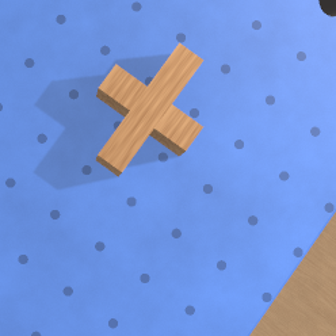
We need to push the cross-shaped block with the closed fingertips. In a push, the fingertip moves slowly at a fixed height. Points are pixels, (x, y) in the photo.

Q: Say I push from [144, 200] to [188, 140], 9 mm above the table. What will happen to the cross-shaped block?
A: It slides, and turns counterclockwise by about 30° (seen from above).
